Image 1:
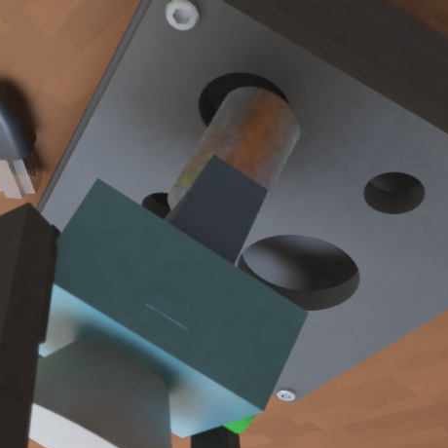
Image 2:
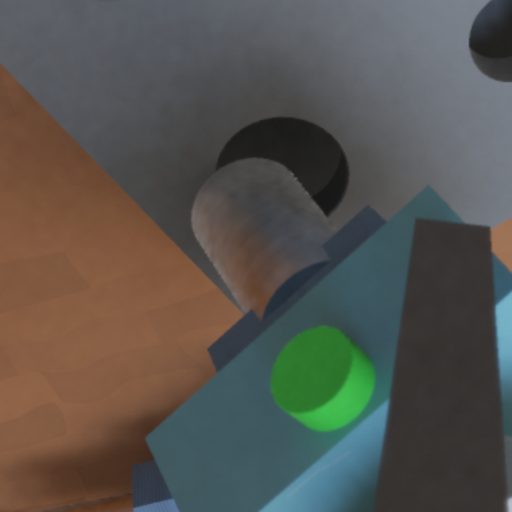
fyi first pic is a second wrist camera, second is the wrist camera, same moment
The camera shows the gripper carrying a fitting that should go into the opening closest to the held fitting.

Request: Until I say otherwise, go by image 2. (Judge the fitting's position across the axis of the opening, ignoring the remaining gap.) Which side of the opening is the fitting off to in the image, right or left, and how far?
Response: Left, 5.7 mm
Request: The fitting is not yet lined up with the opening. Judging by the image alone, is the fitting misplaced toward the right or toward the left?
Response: Toward the left
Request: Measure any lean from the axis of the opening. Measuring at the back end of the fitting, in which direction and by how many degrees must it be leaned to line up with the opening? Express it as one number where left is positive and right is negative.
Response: +17°
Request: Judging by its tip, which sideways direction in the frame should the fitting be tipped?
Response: Right
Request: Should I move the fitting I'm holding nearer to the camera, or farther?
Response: I should move it nearer.
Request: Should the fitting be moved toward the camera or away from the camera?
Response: toward the camera
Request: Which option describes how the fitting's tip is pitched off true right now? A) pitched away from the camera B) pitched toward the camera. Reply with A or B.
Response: B
